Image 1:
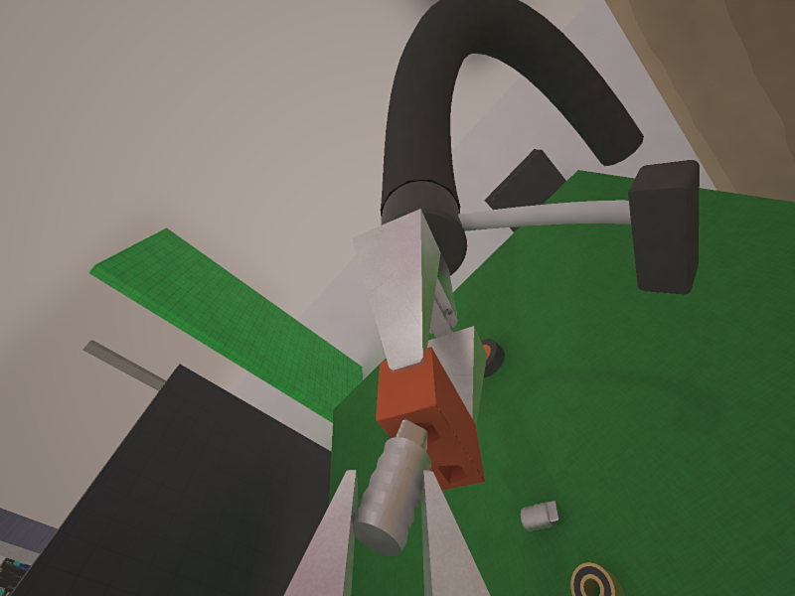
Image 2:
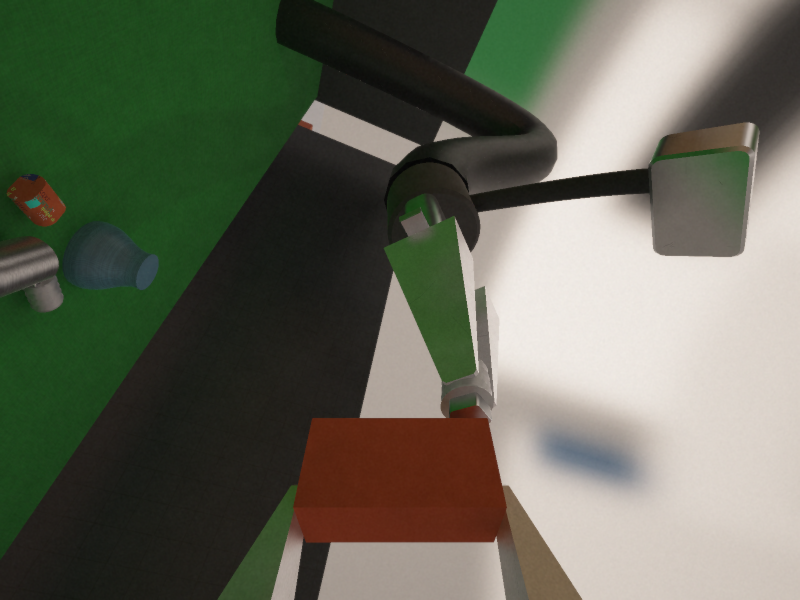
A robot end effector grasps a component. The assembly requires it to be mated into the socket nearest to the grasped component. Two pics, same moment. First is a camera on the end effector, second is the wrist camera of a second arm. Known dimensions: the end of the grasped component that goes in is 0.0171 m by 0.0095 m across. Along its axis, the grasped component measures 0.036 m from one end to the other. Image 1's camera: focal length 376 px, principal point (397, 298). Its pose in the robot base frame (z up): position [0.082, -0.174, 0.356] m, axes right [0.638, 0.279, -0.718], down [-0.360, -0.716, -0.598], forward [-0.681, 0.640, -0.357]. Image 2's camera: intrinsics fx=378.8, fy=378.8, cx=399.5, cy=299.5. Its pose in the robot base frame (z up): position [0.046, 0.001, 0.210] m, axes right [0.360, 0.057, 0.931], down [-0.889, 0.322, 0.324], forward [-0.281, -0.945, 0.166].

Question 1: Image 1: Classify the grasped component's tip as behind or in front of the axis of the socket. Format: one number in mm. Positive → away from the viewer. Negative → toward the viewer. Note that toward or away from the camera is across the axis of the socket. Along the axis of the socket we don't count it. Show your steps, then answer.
Image 1: tip at (415, 435), socket at (424, 433)
Image 2: tip at (467, 418), socket at (442, 435)
Let g be the gap along the axis, d the offset away from image 1's camera, and s the offset to the right in image 1
s ≈ -3.6 mm
In image 1 it looks 0.7 mm out along the axis: 0.84 g + 0.55 d + 0.01 s = 0.7
In image 2 it looks 10.2 mm across the axis (right is positive): -0.97 d - 0.25 s = 10.2
Solving: g = 7.2 mm, d = -9.6 mm
Answer: -9.6
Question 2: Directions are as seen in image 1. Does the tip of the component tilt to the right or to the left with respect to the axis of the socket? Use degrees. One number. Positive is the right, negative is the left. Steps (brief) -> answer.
Tip at (415, 435)
30 mm back along its center line: (383, 518)
If it were straight, that would be at (417, 524)
The difference has a component of 34.0 px to the left
At about 3.28 px/mm, that's 34.0 / 3.28 = 10.4 mm
Its back end leans asin(10.4 / 30) = 20° that way, so its tip points to the right
Answer: +20
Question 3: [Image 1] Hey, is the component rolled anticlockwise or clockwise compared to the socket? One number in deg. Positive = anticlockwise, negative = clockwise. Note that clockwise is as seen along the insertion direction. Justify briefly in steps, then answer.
Across its tip, its midline runs from (403, 431) to (427, 439)
Matched to the socket, that would run from (404, 435) to (426, 436)
So it's rolled about 23° clockwise
Answer: -23
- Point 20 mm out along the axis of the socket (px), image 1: (427, 483)
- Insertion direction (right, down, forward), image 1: [0.01, -0.60, 0.80]
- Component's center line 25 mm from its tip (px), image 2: (465, 383)
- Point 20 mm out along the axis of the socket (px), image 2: (438, 391)
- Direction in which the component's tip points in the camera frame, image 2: [-0.13, 0.32, -0.94]
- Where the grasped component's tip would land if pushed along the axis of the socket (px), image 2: (470, 434)
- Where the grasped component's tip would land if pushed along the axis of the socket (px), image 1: (415, 418)
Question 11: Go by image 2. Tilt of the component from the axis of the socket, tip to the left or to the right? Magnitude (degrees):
Left, 4°
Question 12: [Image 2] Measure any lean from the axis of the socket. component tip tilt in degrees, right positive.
-4
